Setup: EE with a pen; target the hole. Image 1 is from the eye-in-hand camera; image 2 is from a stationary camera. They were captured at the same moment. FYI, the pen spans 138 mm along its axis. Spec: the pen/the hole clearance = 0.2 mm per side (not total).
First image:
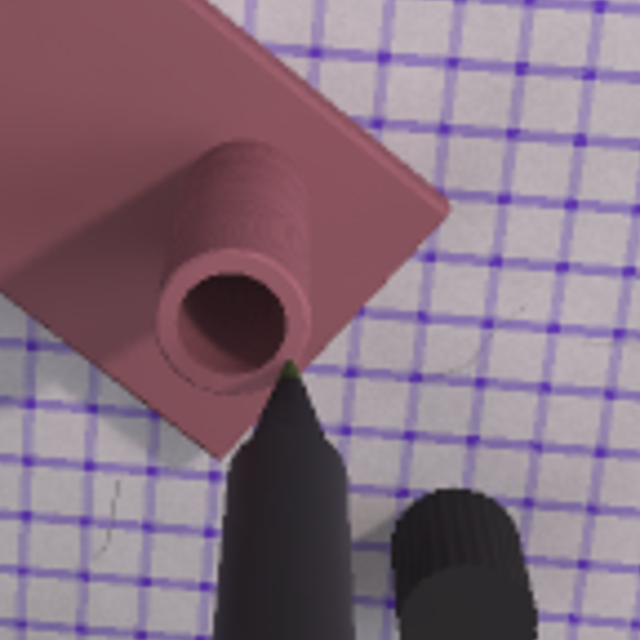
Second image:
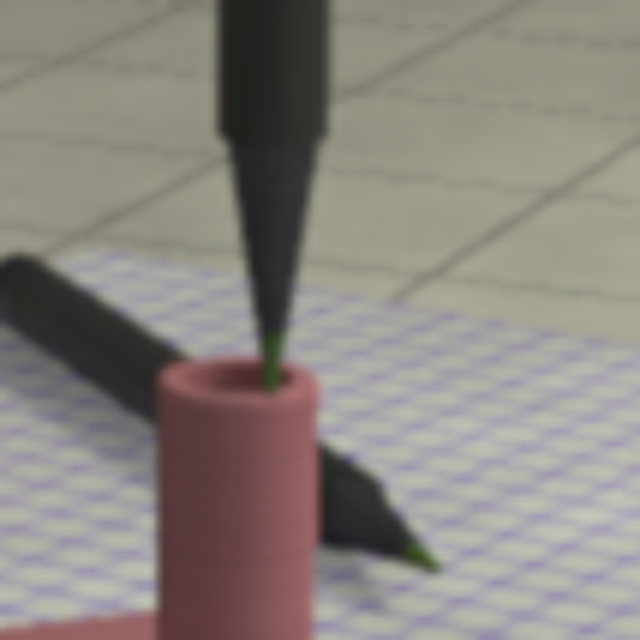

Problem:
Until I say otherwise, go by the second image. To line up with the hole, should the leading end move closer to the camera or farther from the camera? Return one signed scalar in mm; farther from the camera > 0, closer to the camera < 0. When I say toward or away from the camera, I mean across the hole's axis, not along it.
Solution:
6.5
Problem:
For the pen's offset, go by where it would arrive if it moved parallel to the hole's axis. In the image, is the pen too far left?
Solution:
No
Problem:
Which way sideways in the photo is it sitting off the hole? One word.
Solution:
right
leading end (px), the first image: [290, 364]
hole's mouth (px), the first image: [231, 324]
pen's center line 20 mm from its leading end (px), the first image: [288, 455]
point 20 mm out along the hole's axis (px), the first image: [222, 407]
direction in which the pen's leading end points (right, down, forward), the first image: [0.05, -0.34, 0.94]
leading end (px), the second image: [271, 395]
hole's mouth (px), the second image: [238, 377]
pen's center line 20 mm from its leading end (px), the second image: [272, 188]
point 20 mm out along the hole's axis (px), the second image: [241, 172]
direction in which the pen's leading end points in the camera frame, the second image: [0.01, 0.91, 0.41]
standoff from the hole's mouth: 0.2 mm
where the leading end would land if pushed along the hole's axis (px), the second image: [271, 396]
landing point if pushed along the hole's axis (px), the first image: [290, 363]
